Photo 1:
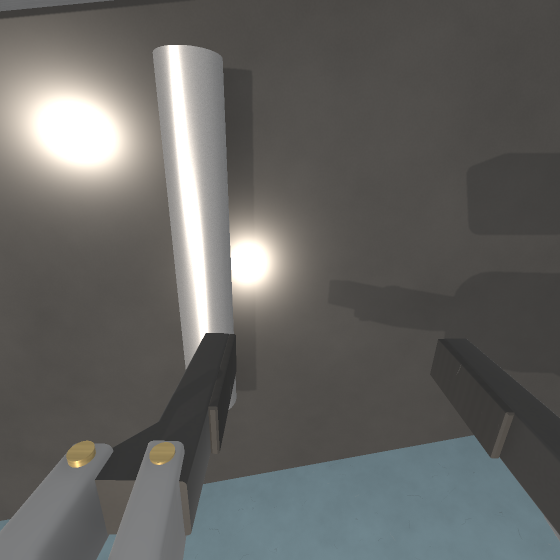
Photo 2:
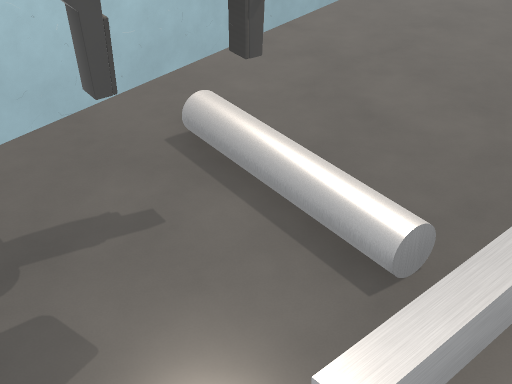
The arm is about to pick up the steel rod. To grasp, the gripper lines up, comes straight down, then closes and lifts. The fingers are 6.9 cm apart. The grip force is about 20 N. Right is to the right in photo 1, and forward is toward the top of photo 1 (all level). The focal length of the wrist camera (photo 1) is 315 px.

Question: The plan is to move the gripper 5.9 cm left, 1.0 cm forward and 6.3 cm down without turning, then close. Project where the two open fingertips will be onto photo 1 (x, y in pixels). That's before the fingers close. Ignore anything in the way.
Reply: [137, 268] and [269, 271]

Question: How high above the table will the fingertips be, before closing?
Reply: 2.2 cm

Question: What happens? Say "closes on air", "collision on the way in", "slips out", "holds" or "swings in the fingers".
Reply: slips out
